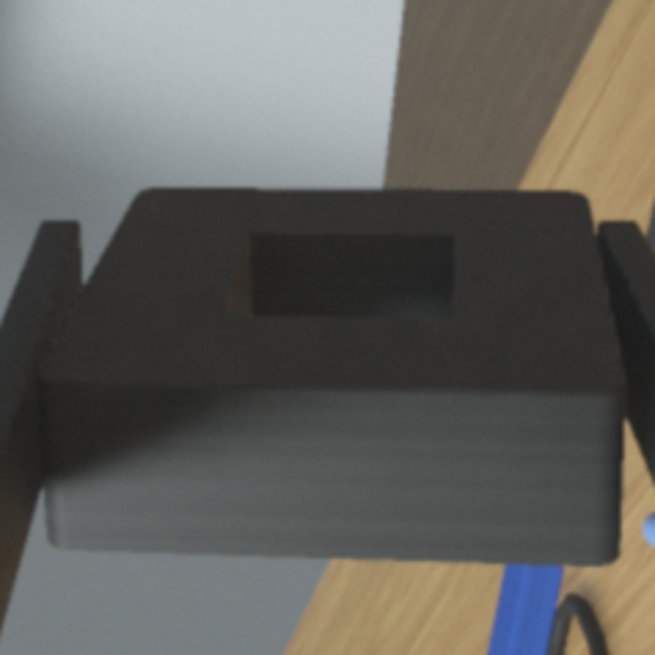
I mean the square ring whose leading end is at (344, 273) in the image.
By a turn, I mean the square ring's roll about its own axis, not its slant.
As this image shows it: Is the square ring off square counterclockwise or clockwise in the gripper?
Clockwise
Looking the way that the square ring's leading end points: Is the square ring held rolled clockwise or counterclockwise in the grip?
Counterclockwise
